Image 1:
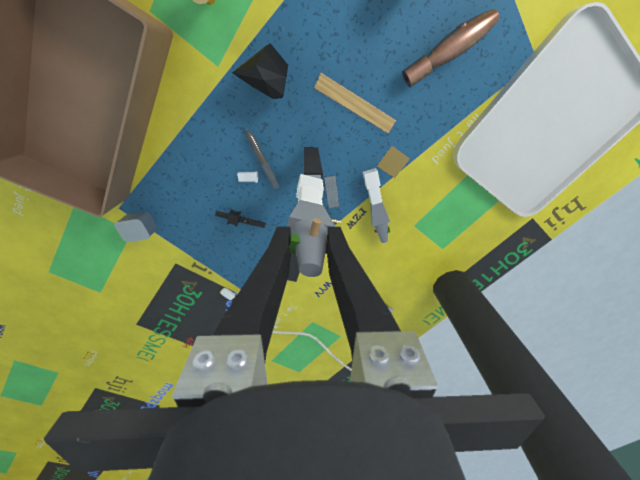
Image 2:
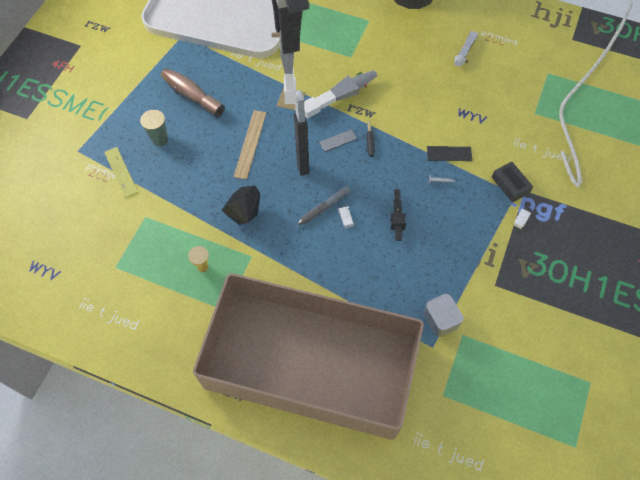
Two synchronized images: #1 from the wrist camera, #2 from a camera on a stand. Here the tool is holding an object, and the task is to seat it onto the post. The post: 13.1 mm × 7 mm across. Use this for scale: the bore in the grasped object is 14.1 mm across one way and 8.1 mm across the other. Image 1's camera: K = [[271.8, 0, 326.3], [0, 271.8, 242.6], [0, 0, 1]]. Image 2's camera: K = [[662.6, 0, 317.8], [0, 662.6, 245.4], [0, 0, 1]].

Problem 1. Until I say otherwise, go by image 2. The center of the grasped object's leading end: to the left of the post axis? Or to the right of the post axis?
Left

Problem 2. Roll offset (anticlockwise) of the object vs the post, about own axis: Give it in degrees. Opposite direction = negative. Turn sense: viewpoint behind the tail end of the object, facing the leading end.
-14

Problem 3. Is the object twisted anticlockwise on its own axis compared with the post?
No

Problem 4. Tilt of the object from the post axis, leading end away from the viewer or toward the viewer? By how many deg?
1 deg away

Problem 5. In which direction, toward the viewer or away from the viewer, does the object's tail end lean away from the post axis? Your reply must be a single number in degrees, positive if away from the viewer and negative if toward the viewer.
-1

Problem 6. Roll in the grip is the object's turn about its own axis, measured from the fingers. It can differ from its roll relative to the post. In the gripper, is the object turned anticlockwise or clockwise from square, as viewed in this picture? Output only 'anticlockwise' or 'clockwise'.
clockwise

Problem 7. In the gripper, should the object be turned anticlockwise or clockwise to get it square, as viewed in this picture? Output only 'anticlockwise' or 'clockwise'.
anticlockwise

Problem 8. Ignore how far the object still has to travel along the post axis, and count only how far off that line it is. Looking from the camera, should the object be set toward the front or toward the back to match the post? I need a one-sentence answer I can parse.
It should be set toward the back.

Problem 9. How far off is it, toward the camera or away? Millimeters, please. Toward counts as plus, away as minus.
+6.2 mm
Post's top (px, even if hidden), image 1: (315, 194)
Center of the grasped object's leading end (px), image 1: (309, 183)
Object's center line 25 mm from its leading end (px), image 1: (309, 195)
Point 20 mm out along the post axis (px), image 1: (315, 204)
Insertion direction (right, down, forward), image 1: [-0.07, -0.53, 0.85]
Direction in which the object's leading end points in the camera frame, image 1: [-0.06, -0.53, 0.85]
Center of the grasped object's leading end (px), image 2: (290, 97)
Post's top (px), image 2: (299, 94)
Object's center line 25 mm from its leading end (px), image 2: (289, 81)
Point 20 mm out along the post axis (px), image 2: (298, 81)
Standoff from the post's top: 3.9 mm
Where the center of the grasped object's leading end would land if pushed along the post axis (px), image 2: (290, 99)
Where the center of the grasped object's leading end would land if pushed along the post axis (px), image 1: (309, 182)
